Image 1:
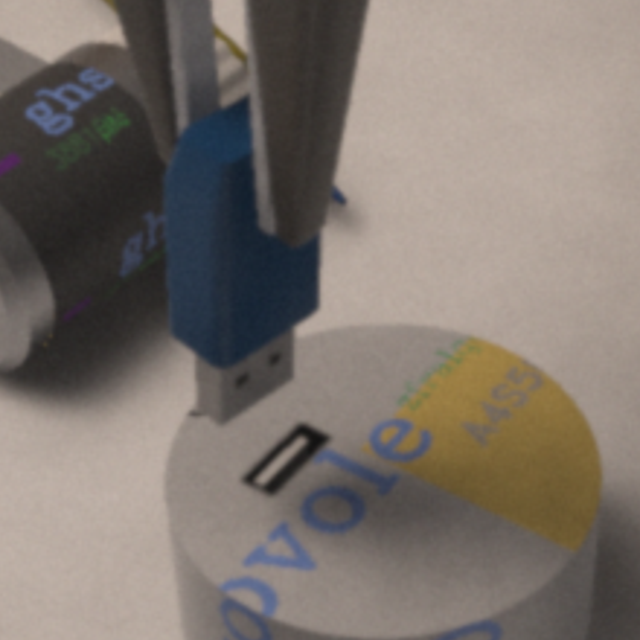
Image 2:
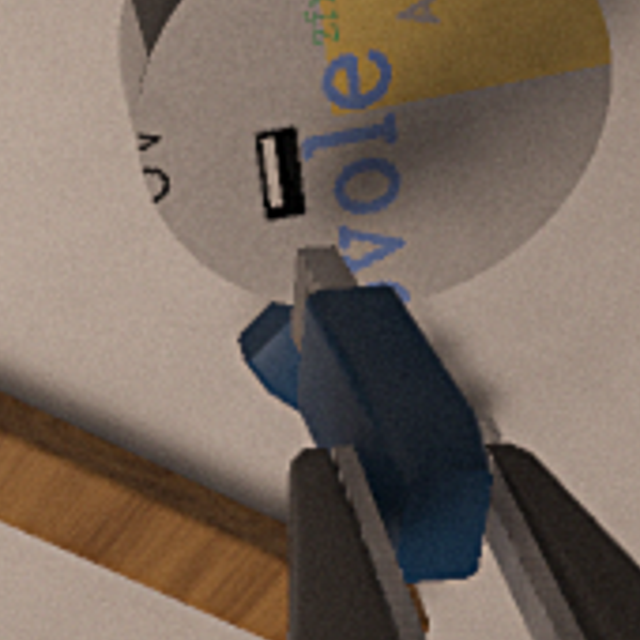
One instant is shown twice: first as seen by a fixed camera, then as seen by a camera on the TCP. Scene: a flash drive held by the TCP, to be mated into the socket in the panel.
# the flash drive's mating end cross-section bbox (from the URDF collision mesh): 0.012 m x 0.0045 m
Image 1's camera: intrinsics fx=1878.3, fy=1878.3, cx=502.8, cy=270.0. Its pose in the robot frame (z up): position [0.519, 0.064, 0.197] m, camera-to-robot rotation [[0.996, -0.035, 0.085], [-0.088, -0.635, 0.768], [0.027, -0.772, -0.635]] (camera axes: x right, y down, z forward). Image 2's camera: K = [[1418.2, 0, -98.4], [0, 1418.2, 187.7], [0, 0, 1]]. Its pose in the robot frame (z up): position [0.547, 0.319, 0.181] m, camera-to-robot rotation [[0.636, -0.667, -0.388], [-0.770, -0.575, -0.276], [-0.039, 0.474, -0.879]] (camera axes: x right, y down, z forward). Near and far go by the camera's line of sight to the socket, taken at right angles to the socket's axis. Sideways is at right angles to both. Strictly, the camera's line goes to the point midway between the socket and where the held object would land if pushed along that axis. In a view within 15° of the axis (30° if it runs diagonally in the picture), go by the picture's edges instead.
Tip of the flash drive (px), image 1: (245, 393)
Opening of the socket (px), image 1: (286, 458)
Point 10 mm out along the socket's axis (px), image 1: (283, 402)
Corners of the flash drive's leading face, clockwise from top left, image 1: (195, 408), (269, 360), (294, 379), (220, 428)
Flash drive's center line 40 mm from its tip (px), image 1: (245, 129)
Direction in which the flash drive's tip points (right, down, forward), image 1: [-0.09, 0.75, 0.66]
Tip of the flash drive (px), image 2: (312, 290)
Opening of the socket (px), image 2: (280, 174)
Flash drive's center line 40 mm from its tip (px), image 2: (440, 522)
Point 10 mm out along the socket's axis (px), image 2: (297, 214)
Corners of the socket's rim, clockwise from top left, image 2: (254, 133), (295, 125), (306, 213), (266, 221)
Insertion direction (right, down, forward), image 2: [0.04, -0.47, 0.88]
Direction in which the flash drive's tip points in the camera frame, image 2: [-0.03, -0.46, 0.89]
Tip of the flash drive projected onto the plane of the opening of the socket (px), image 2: (284, 220)
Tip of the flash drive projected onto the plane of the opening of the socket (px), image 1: (253, 489)

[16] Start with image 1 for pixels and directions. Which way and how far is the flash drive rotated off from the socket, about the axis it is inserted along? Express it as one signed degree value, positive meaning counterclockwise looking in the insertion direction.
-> -10°

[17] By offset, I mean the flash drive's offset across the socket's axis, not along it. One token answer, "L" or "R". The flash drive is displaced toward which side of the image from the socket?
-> L

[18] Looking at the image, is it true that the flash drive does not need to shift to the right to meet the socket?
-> No

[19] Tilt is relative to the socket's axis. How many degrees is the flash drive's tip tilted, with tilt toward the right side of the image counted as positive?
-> -3°

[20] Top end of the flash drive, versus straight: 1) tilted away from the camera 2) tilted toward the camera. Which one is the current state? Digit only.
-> 2

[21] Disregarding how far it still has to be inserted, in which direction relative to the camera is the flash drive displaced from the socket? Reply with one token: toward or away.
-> toward

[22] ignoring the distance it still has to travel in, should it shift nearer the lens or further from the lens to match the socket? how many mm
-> further from the lens, 4.8 mm
